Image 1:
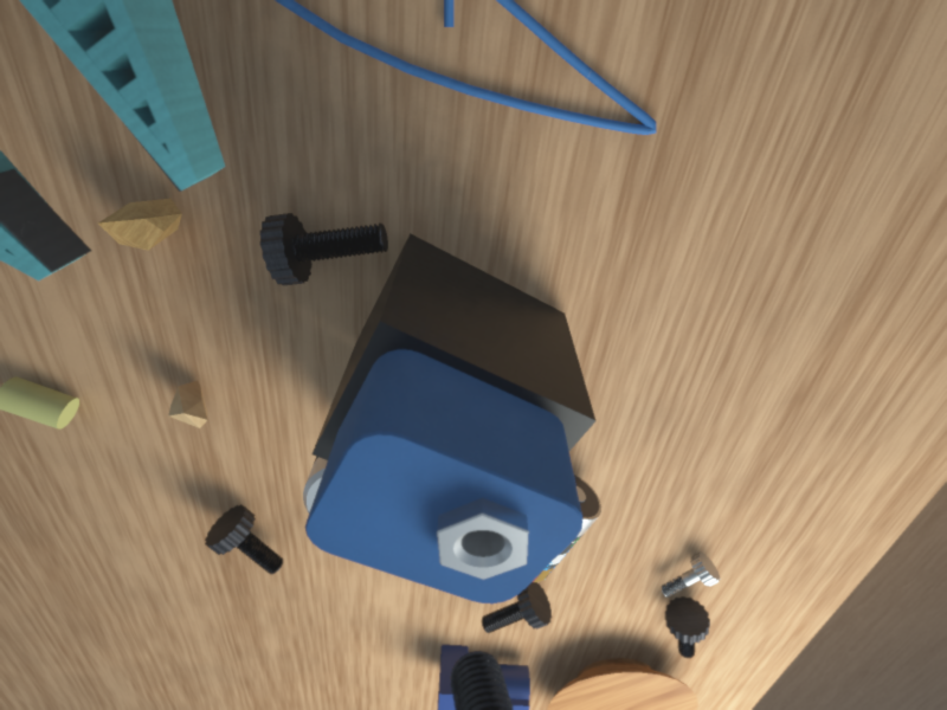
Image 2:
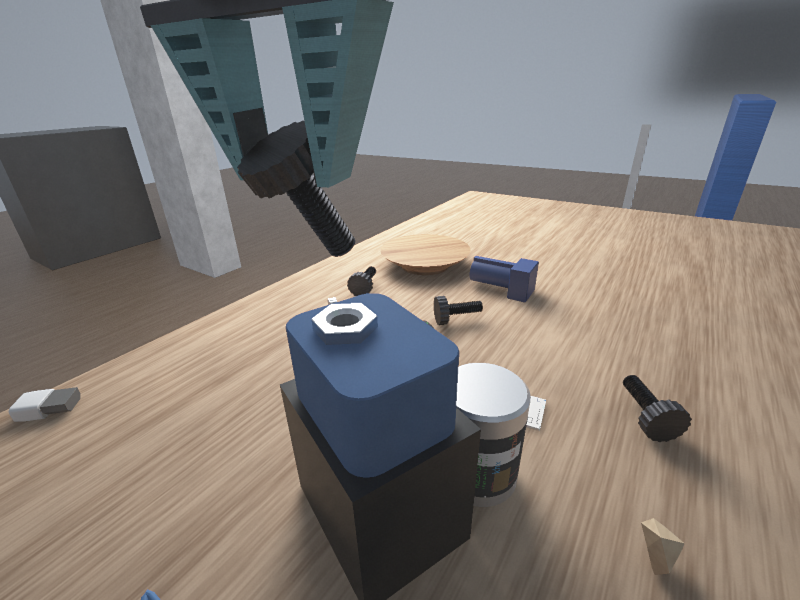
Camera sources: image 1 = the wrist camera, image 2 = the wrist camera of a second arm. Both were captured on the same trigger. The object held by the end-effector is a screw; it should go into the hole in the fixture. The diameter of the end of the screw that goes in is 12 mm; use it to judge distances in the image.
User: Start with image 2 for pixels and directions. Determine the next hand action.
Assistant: Tilt the screw's tail end 24.4 degrees right and 16.4 degrees to the far side, pivoting on its tip. Shift the screw 2 mm left. Then guide it straight in.
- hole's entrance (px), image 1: (483,549)
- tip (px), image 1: (475,673)
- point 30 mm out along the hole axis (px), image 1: (483,660)
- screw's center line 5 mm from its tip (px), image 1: (479,689)
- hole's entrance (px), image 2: (344,317)
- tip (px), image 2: (342,246)
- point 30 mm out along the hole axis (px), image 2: (337,252)
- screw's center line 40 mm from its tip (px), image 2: (284,161)
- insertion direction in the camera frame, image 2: [0.03, 0.88, 0.47]
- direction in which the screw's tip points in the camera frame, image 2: [0.40, 0.61, 0.69]
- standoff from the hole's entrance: 32 mm
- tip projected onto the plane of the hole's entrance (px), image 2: (349,316)
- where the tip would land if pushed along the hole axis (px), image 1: (476,552)

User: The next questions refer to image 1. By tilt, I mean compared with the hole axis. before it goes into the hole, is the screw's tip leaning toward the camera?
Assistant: no

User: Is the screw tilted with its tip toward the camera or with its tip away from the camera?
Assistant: It's tilted 27.5° with its tip away from the camera.
